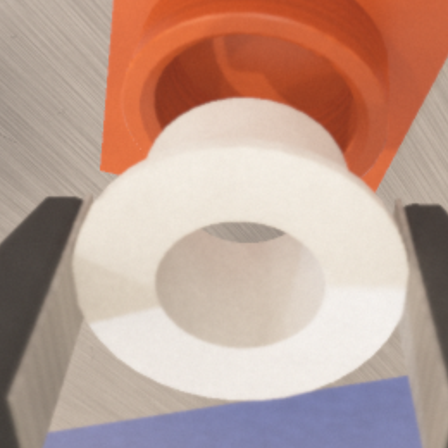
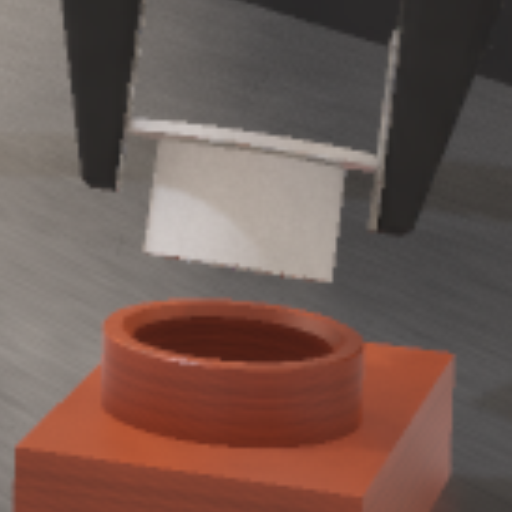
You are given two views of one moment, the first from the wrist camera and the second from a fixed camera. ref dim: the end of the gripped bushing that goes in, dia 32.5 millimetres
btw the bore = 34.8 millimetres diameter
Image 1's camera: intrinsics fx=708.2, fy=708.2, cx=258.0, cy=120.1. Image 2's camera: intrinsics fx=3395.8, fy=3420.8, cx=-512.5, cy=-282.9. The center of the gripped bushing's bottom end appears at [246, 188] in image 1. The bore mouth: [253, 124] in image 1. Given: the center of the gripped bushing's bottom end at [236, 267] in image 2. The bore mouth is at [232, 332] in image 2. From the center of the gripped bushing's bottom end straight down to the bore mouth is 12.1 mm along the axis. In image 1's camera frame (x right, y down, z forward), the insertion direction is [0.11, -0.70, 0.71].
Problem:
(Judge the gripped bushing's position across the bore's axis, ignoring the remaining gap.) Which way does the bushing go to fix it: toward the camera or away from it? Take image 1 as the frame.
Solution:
Toward the camera, 2.2 mm.
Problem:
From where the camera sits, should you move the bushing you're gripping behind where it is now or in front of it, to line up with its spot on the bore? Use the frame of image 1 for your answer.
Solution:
In front
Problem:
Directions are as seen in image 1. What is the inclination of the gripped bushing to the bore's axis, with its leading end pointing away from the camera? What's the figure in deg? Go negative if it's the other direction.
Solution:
+15
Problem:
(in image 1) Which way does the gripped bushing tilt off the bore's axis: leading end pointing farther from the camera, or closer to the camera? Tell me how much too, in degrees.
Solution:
farther, 15°
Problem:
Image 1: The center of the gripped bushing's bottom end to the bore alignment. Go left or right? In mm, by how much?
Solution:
left, 0.6 mm
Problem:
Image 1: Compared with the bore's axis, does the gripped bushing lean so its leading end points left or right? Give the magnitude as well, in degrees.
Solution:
left, 4°
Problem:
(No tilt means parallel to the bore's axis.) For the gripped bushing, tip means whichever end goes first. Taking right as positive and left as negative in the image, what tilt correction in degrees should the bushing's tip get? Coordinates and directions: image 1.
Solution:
4°
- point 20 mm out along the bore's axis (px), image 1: [236, 219]
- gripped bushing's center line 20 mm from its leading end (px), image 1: [240, 275]
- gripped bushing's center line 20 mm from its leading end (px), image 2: [251, 153]
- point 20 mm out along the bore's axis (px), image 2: [236, 219]
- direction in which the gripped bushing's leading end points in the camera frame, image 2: [-0.16, 0.98, -0.14]
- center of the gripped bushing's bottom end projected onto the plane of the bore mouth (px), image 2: [234, 335]
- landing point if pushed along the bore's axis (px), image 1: [255, 133]
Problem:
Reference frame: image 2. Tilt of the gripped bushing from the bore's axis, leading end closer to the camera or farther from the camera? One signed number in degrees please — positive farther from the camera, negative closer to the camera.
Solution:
-15
